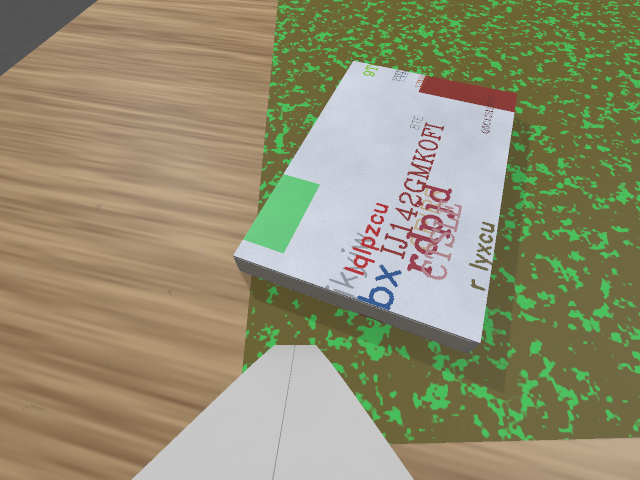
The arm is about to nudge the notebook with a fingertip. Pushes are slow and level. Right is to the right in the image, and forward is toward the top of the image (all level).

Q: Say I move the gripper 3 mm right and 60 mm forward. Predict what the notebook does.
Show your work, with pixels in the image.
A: The push goes from (295, 351) to (309, 207).
In the image, it goes mostly up.
The center of mass is at (396, 170).
The push's line passes left of the center of mass.
Pushing up, left of the center of mass, turns it clockwise.
Answer: It slides, and turns clockwise by about 15° (seen from above).
